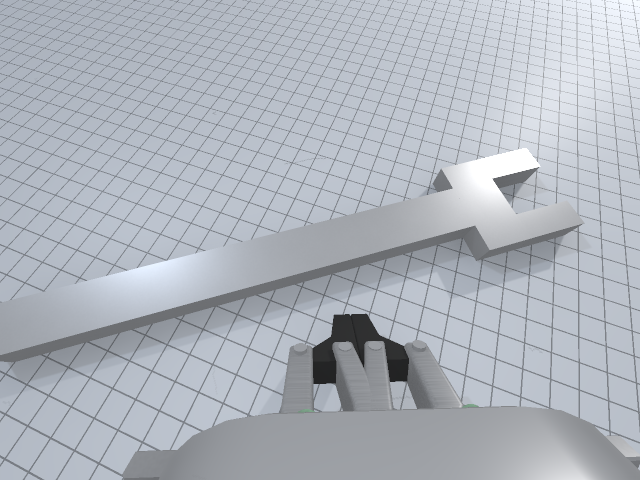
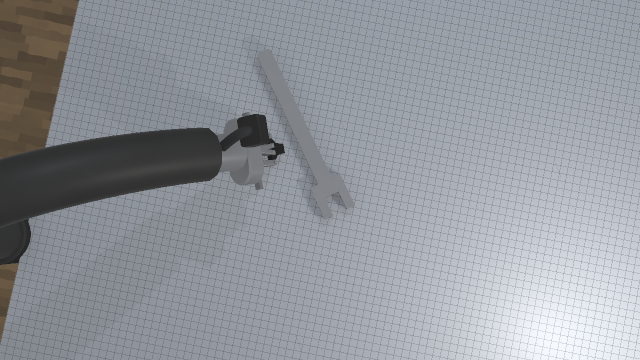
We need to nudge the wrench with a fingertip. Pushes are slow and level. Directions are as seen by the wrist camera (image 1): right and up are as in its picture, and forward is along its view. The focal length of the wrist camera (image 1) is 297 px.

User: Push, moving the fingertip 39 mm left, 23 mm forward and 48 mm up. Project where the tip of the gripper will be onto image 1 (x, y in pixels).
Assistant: (268, 216)

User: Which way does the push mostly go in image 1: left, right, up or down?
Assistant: up

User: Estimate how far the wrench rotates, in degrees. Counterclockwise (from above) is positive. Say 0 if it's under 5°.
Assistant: -16

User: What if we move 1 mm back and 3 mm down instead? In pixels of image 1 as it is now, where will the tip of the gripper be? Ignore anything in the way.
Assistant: (350, 331)

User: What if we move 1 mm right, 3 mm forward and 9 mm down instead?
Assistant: (351, 342)

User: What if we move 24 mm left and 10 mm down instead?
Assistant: (294, 345)
